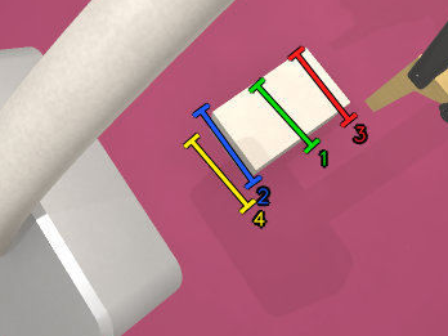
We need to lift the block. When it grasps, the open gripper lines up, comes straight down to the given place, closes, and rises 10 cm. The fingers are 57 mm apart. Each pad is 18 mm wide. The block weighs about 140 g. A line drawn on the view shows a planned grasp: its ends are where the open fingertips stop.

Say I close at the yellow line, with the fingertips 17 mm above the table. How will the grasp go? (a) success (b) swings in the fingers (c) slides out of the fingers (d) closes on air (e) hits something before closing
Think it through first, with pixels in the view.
Open fingertips: (191, 140) and (247, 206)
Way in: clear.
Between the pads: nothing. They close 5 mm to the side of it.
Answer: d
